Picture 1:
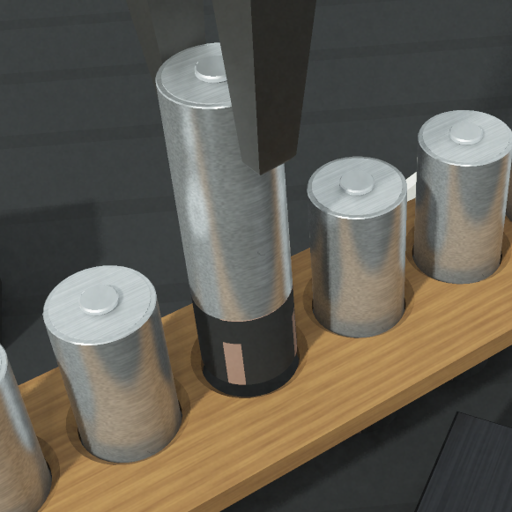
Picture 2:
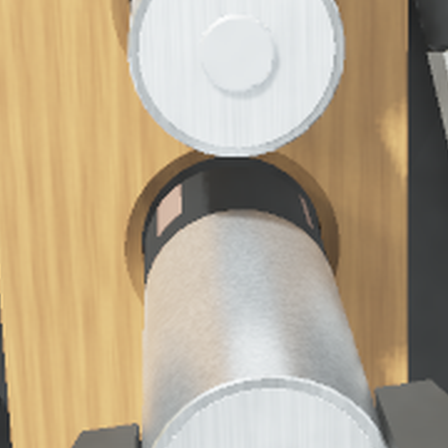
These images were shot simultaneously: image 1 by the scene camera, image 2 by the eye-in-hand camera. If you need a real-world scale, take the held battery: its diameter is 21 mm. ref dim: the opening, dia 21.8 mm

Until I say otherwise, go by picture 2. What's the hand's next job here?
It's lined up and straight, so push it straight in.
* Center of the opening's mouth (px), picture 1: [249, 352]
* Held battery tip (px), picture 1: [249, 349]
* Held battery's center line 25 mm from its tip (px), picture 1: [239, 265]
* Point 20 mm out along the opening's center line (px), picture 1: [241, 287]
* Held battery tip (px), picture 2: [233, 251]
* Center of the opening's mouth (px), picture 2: [232, 248]
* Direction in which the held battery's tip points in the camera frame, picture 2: [-0.05, -0.35, 0.93]
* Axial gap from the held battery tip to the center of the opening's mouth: 1.0 mm
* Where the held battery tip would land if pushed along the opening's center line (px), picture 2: [232, 248]
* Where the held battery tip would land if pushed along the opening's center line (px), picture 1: [249, 352]
